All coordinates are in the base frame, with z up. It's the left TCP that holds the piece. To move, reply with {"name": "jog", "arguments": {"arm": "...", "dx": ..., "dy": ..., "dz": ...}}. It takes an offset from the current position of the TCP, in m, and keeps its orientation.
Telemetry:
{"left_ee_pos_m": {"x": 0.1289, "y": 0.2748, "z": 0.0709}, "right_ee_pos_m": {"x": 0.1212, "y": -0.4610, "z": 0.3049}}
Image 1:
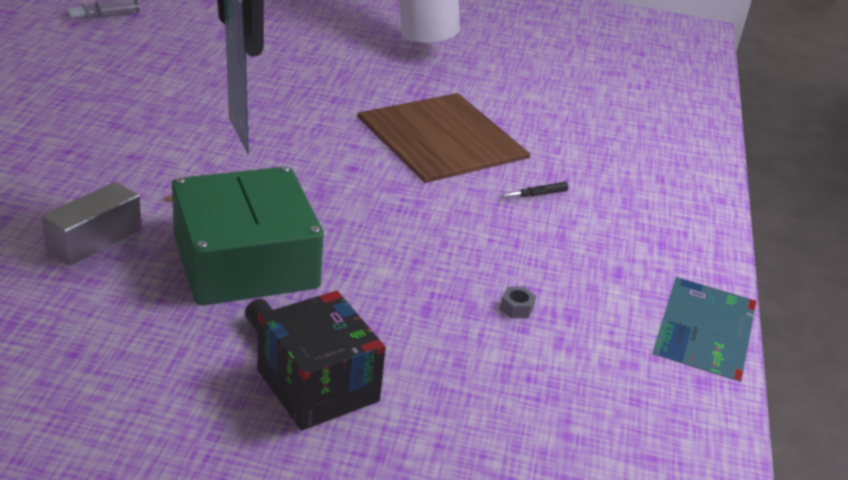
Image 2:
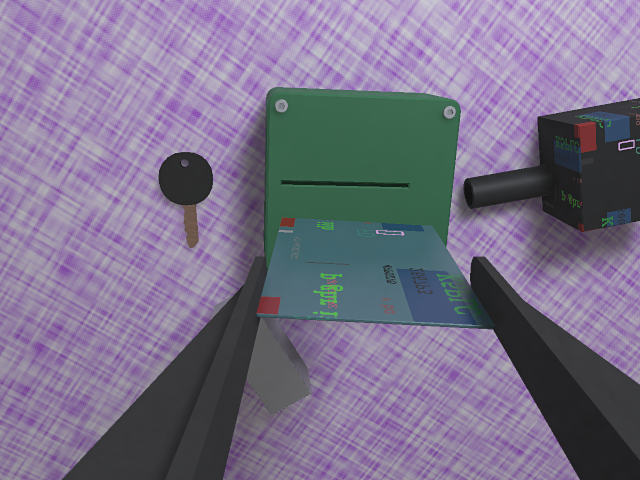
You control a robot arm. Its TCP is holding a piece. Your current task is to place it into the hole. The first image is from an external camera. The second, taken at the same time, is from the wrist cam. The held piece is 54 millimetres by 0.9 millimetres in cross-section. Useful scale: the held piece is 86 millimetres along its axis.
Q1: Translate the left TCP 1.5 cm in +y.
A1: {"name": "jog", "arguments": {"arm": "left", "dx": 0.0000, "dy": 0.0150, "dz": 0.0000}}
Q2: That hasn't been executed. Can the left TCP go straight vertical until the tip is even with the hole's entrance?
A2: {"name": "jog", "arguments": {"arm": "left", "dx": 0.0000, "dy": 0.0000, "dz": -0.0449}}
